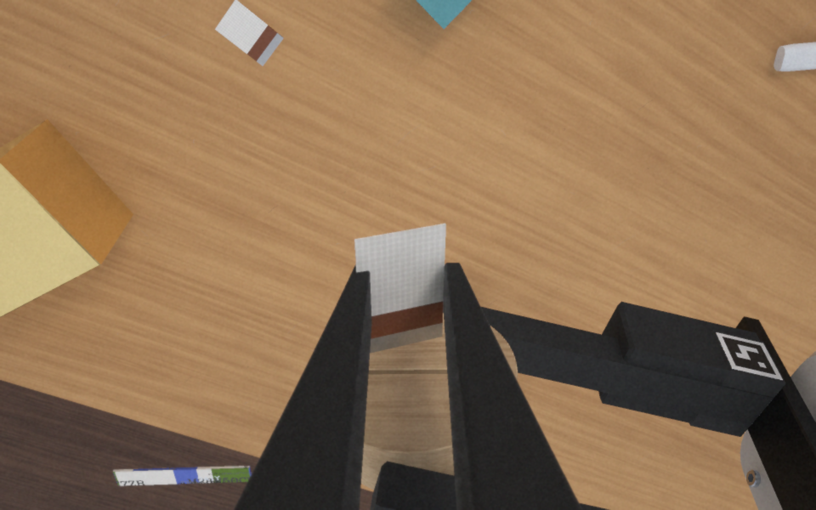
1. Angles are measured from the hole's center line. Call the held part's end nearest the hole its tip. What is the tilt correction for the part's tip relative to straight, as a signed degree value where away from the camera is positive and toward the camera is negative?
+2°
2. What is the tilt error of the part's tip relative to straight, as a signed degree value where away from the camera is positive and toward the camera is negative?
-2°
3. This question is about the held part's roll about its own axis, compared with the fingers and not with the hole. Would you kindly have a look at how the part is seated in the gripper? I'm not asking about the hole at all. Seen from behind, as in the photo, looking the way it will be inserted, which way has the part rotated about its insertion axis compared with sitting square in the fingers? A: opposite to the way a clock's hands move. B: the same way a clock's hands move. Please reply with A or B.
A
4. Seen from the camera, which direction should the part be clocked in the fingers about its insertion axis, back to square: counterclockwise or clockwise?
clockwise
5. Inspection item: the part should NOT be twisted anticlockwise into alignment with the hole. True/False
True
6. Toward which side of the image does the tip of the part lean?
Left
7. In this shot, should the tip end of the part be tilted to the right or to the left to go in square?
It should be tilted to the right.
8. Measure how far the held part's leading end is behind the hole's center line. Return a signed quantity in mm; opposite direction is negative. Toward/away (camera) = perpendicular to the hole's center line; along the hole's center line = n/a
-3.0
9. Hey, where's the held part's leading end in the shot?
[401, 344]
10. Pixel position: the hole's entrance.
[407, 371]
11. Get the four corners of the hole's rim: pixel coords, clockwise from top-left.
[366, 369], [448, 368], [448, 373], [365, 373]
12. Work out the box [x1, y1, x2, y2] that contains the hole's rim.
[365, 368, 448, 373]
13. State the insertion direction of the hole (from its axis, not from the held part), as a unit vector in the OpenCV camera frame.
[0.10, 0.82, 0.56]
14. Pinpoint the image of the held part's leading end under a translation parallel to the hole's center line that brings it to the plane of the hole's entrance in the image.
[407, 380]
